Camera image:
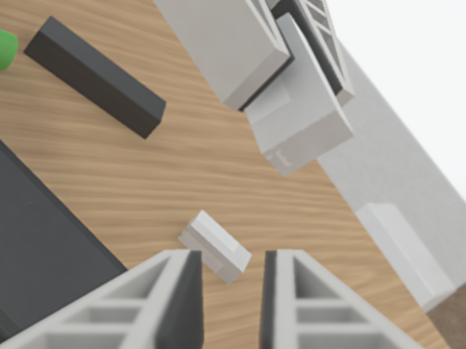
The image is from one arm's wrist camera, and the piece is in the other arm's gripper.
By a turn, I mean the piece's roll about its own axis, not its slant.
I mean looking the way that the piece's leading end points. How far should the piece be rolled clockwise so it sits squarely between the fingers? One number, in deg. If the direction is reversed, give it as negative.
18
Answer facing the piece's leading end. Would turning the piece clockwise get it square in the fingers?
no
